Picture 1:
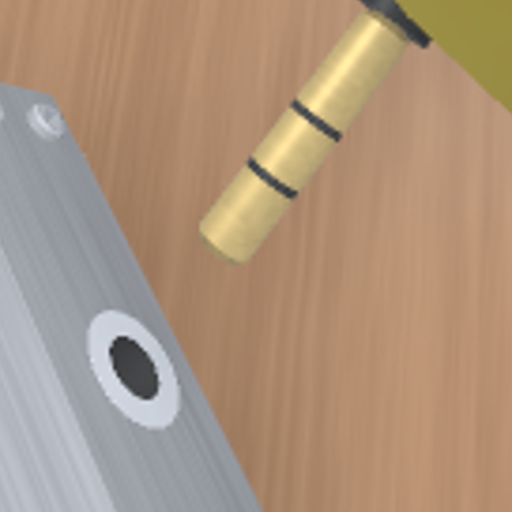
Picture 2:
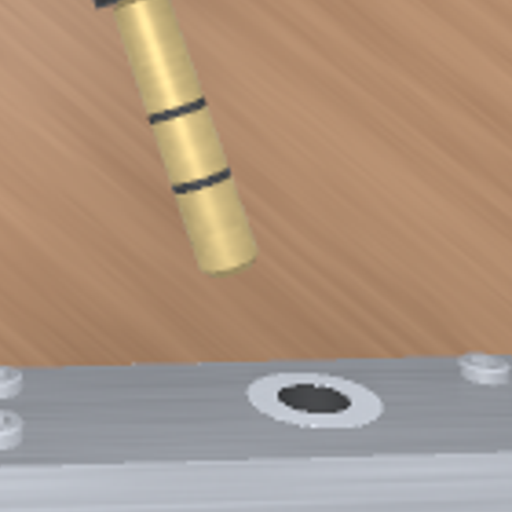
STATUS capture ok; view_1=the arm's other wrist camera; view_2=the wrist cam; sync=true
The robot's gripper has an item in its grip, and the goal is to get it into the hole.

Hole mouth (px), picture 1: [134, 367]
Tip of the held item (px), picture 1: [217, 251]
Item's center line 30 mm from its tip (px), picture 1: [390, 22]
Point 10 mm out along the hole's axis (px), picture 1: [212, 305]
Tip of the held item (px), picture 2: [232, 269]
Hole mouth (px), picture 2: [313, 398]
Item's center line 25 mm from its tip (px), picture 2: [152, 38]
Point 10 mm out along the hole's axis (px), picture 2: [308, 289]
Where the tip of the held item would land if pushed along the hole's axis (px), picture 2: [236, 374]
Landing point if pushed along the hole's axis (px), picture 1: [143, 309]
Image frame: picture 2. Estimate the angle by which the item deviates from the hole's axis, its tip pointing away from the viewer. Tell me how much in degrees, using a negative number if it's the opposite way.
0
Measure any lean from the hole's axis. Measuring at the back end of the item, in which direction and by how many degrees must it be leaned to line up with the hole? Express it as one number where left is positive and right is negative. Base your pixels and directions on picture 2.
-17°
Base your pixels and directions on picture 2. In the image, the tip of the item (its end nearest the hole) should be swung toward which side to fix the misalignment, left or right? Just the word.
left
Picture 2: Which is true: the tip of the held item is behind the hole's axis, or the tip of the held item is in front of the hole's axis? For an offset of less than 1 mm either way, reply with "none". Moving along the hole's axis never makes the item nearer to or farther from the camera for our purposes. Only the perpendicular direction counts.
Behind
